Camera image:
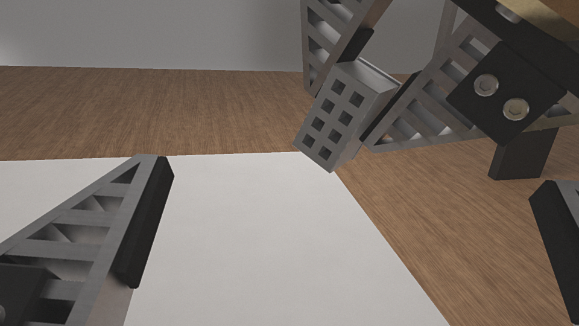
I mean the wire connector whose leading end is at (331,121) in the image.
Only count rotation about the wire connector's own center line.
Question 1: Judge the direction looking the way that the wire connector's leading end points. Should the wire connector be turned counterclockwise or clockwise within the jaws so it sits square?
counterclockwise
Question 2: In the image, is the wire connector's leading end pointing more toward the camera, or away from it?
toward
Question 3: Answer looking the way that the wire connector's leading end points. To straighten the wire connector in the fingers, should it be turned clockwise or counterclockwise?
counterclockwise
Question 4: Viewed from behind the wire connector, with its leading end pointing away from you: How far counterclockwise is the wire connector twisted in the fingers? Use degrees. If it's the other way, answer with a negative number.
-8
